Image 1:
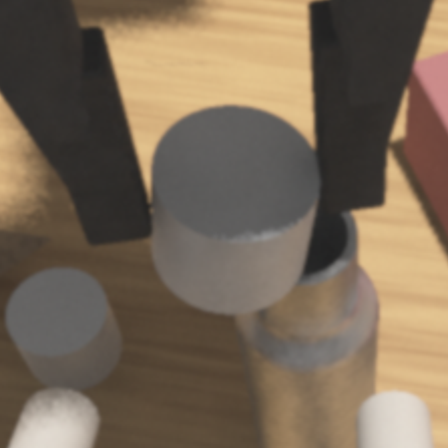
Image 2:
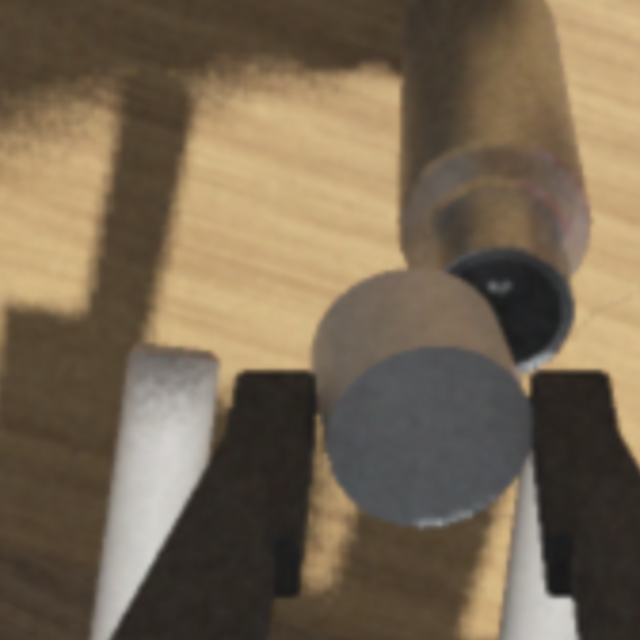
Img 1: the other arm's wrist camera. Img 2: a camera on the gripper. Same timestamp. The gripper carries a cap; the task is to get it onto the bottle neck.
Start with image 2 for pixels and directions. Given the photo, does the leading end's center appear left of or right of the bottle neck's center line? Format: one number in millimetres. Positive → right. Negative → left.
-10.7
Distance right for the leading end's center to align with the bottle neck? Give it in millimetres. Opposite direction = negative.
10.7
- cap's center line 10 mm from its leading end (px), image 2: [419, 398]
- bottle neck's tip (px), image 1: [301, 234]
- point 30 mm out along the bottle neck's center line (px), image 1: [292, 103]
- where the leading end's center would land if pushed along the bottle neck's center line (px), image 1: [231, 262]
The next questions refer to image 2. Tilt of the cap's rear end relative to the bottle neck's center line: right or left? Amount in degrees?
8° right
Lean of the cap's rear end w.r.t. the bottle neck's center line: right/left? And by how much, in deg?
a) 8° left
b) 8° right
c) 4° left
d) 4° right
b
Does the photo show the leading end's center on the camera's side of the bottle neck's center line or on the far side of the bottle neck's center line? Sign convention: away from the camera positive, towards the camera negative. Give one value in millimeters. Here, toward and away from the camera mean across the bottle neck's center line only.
2.6
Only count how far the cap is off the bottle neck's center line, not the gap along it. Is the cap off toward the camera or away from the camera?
away from the camera
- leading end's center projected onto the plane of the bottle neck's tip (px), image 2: [406, 337]
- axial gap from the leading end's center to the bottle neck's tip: 3.7 mm
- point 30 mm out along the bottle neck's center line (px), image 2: [512, 457]
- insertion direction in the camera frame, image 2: [0.00, -0.46, 0.89]
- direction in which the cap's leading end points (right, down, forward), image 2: [-0.15, -0.45, 0.88]
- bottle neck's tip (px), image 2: [501, 314]
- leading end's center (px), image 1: [229, 248]
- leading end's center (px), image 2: [406, 353]
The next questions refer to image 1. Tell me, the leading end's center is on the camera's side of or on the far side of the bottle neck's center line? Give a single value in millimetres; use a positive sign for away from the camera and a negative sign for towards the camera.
-3.2
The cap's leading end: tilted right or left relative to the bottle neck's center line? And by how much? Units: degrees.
8° left
